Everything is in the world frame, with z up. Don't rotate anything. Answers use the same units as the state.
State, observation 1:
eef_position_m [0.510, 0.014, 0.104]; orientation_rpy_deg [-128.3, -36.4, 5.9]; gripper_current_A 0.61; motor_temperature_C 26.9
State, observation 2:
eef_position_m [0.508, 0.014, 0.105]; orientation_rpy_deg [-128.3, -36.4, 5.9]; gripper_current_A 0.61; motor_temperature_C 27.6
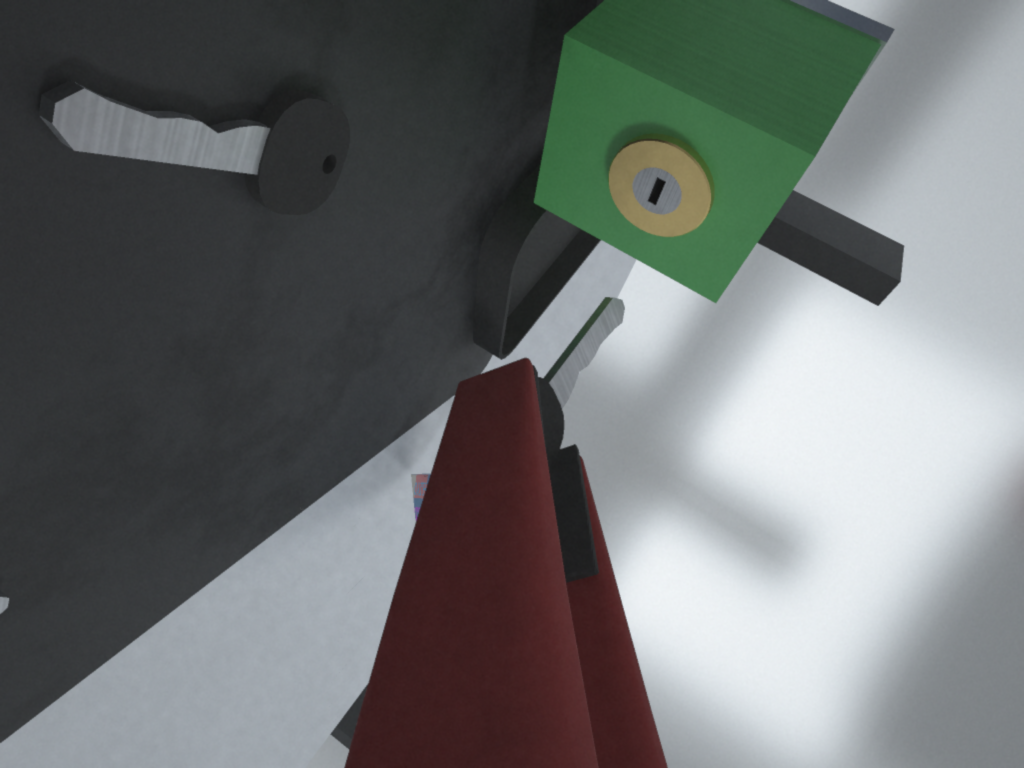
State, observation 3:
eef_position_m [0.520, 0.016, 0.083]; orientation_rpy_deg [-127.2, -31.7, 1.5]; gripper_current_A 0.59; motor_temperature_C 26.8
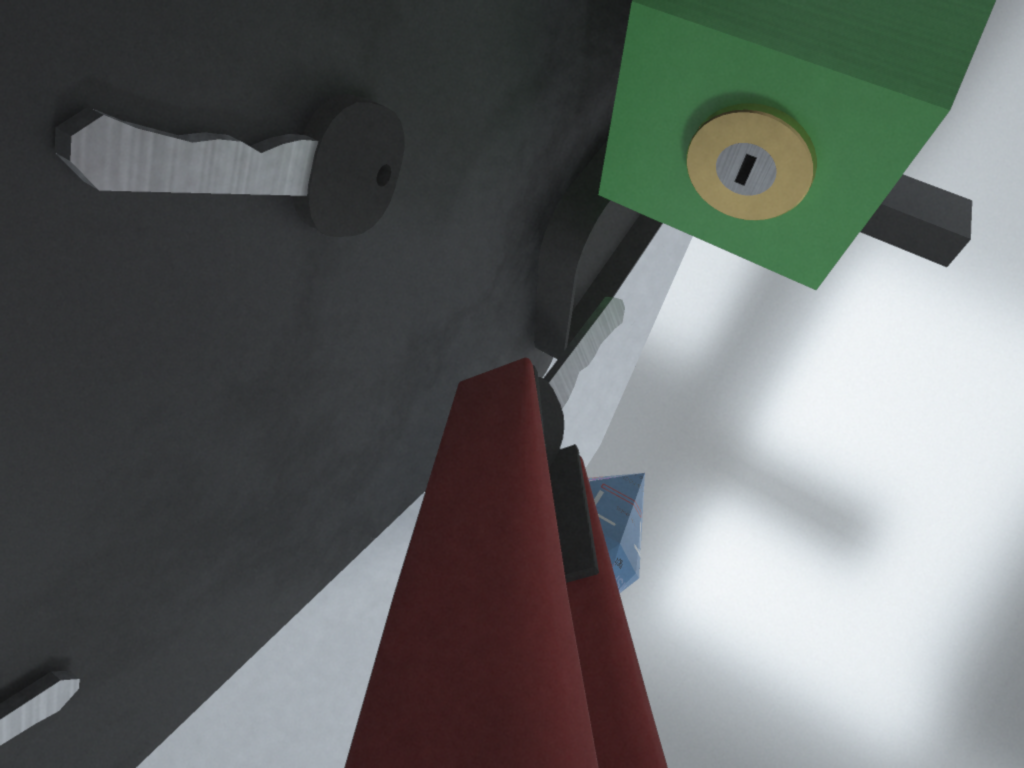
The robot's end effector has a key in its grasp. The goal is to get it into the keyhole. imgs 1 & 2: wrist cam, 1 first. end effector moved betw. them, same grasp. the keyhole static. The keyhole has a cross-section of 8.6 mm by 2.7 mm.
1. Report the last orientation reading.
[-127.2, -31.7, 1.5]
